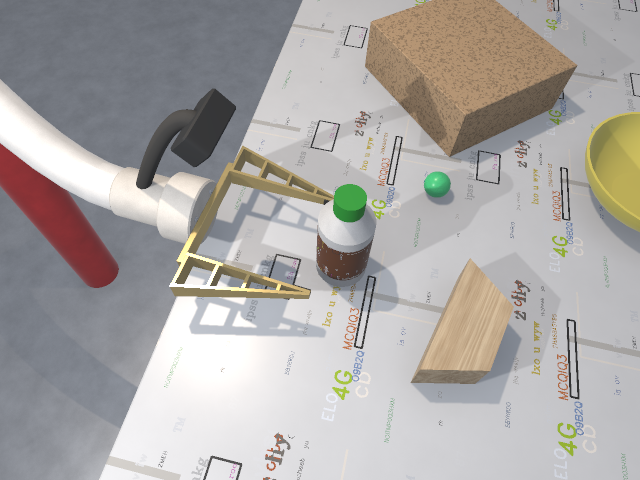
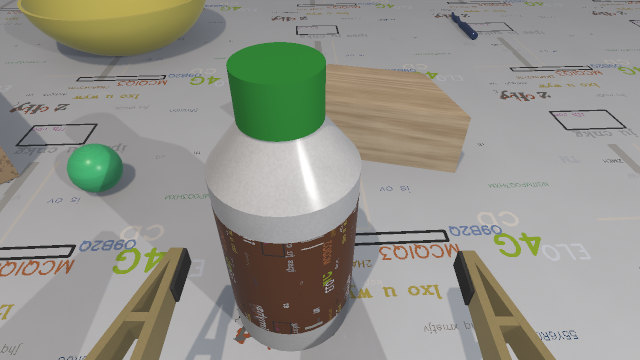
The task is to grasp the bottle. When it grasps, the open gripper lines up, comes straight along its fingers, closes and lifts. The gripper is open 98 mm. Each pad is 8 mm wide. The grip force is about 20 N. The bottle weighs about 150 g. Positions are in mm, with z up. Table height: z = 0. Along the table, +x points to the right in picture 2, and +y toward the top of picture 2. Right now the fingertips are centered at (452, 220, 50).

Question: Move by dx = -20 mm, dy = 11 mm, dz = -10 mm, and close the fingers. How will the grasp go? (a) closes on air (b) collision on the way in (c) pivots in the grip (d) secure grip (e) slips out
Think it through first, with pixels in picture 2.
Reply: Open fingertips: (153, 248) and (394, 251)
Their height above the table: 40 mm
Way in: clear.
The fingers overlap it by 23 mm from their tips.
Width at the pads: 51 mm
Once gripped, the pads press on it about 15° from head-on.
Weight: about 150 g
Center of mass: (288, 226)
The pads can hold that.
Answer: d
